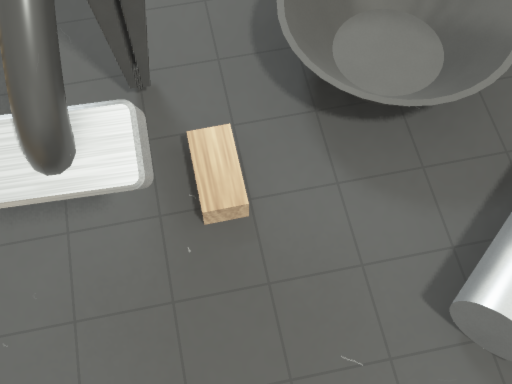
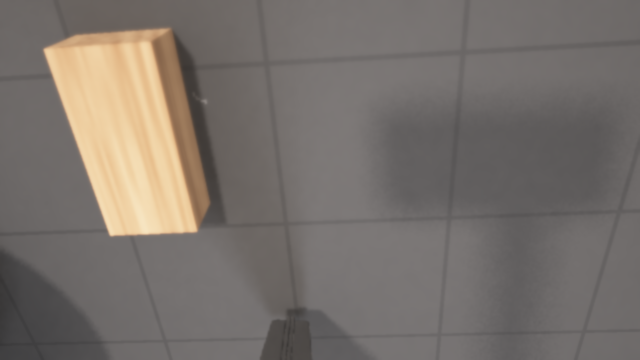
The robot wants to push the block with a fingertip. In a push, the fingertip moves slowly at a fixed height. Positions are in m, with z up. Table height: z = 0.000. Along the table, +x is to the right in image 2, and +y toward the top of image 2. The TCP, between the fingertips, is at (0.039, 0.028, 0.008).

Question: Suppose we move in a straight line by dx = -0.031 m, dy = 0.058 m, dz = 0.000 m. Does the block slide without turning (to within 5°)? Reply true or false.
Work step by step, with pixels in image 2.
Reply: The push goes from (291, 336) to (150, 154).
In image 2, it goes mostly up.
The center of mass is at (139, 137). Projected to the push's height, it's at (136, 140).
The push's line passes through the center of mass.
Pushing up, through the center of mass, slides it with almost no turn.
Answer: true

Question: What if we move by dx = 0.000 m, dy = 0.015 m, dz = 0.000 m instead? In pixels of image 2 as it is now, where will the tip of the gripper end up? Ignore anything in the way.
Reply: (289, 296)
